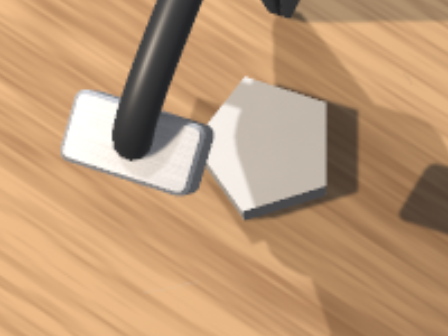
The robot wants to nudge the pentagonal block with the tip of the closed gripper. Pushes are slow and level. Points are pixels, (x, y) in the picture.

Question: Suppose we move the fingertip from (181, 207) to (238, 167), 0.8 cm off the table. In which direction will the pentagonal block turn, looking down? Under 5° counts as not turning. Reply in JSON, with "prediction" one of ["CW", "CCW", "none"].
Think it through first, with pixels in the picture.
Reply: In the picture, it goes mostly right.
The center of mass is at (266, 149).
The push's line passes through the center of mass.
Pushing right, through the center of mass, slides it with almost no turn.
Answer: {"prediction": "none"}
